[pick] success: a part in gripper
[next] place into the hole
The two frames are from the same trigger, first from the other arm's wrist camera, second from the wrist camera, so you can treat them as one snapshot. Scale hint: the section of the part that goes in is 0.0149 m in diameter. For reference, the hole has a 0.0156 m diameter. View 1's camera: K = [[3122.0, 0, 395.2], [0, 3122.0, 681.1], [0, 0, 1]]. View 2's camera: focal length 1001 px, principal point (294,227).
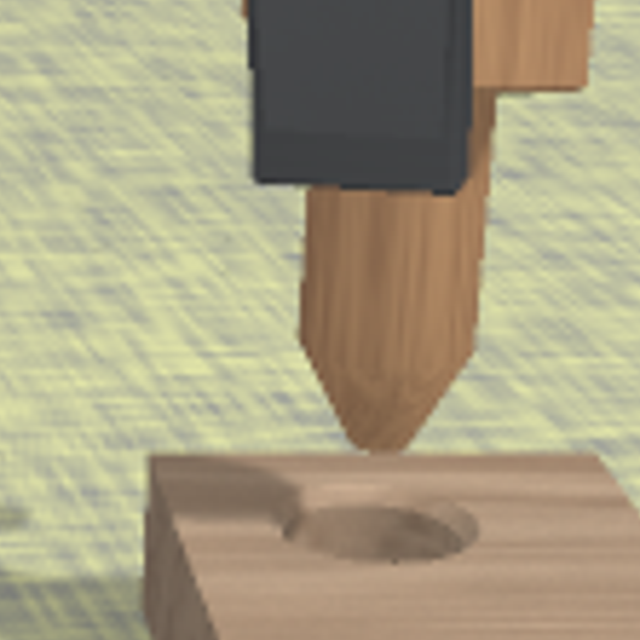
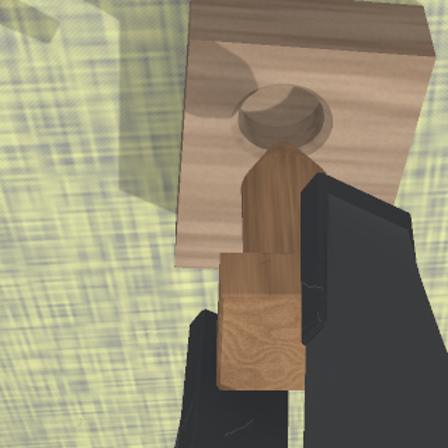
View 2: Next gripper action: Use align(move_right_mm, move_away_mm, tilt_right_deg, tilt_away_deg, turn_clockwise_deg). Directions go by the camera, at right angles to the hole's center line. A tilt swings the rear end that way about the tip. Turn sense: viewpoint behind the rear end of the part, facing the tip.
align(0.1, 0.0, 0, 0, 0)
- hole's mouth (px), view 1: (373,522)
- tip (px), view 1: (378,442)
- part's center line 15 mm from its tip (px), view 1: (391,272)
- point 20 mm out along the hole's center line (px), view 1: (390,299)
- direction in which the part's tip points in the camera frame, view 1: [-0.07, 0.91, 0.41]
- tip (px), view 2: (282,152)
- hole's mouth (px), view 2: (281,124)
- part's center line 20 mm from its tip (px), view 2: (289,237)
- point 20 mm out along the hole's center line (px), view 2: (287,204)
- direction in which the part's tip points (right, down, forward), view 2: [-0.06, -0.73, 0.68]
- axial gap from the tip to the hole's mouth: 7.4 mm
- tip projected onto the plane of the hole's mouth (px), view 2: (280,124)
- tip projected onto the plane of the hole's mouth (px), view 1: (372,522)
